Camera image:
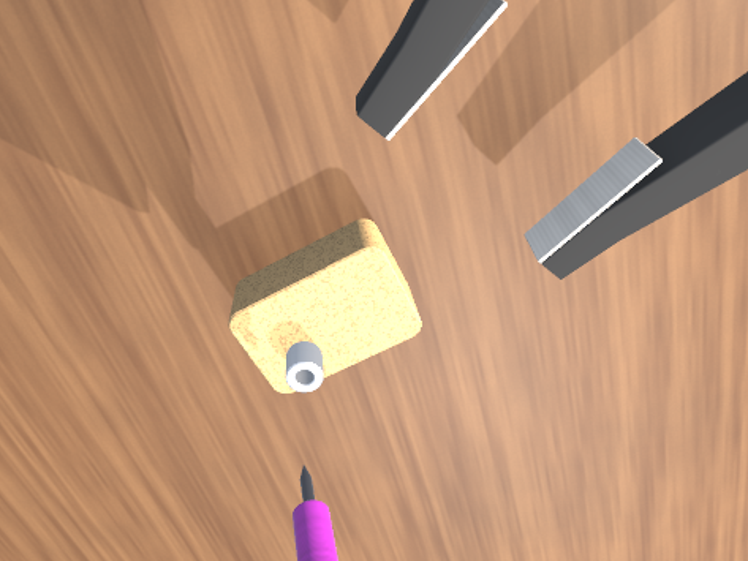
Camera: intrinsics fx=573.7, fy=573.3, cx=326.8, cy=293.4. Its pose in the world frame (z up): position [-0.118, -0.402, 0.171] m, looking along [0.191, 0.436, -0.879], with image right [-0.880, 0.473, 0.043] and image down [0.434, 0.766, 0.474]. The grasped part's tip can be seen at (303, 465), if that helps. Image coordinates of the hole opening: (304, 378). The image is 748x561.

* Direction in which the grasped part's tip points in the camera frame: [-0.14, -0.47, 0.87]
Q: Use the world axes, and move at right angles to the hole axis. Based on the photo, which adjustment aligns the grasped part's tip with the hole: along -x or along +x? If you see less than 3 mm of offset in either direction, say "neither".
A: -x
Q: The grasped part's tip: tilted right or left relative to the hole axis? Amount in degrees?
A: 6° left
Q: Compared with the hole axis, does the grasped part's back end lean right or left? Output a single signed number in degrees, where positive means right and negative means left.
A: 6
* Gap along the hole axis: 17.9 mm
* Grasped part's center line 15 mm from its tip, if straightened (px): (304, 509)
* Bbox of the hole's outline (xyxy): [295, 370, 313, 385]
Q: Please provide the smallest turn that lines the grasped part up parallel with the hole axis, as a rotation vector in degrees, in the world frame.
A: [3, 5, 0]
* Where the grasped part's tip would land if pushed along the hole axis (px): (303, 423)
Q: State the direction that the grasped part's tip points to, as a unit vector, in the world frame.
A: [0.09, -0.05, -1.00]
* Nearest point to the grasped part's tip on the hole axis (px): (305, 418)
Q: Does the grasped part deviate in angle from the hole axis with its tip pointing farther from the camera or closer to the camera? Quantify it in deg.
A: 0°
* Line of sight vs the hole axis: 37°
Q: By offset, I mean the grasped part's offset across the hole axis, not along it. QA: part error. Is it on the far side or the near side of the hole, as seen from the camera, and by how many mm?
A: Far side, 17.0 mm
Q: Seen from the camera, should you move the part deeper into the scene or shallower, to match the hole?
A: Shallower
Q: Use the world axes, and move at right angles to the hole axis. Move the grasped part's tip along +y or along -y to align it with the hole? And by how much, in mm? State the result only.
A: 14.7 mm -y
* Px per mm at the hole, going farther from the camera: 2.8
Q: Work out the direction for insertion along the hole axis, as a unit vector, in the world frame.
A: [0.00, 0.00, -1.00]
